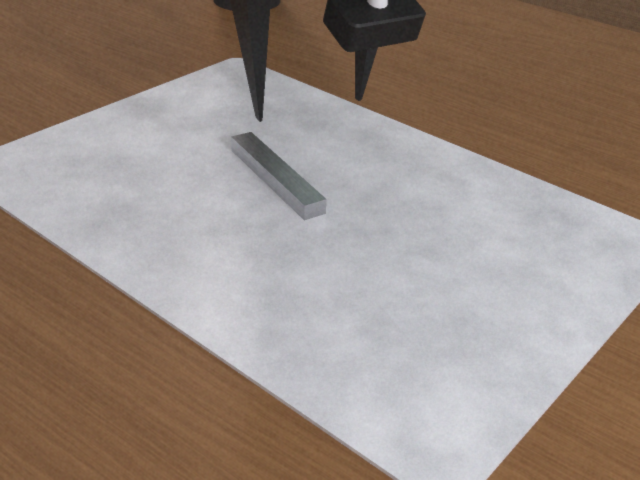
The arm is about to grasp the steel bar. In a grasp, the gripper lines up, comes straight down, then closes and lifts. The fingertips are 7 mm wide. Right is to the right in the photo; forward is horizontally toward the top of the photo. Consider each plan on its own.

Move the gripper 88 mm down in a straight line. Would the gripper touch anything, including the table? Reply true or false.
true

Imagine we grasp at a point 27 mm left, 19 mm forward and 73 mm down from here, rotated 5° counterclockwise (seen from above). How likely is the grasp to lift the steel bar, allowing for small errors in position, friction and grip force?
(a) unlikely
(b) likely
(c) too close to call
b

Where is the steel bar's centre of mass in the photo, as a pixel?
(276, 173)

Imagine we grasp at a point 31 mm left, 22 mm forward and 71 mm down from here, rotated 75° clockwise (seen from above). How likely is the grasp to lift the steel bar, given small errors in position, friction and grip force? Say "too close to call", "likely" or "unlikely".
unlikely

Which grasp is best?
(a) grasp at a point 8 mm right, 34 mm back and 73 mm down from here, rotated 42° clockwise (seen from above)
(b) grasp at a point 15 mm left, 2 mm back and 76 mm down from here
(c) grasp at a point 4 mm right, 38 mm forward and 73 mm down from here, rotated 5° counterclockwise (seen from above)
(b)

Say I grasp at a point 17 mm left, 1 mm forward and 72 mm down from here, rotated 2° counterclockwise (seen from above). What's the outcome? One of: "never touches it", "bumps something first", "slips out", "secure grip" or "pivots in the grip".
secure grip

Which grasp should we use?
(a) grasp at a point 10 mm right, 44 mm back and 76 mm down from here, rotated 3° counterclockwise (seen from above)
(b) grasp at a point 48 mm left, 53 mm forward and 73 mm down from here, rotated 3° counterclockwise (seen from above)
(b)

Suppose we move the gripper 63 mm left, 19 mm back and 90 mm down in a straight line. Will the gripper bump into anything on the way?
Yes.

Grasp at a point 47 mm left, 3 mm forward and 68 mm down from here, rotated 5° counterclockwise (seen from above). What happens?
It's held firmly, and lifts cleanly.

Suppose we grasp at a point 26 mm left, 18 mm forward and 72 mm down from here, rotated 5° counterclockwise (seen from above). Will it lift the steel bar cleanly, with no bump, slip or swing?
Yes.
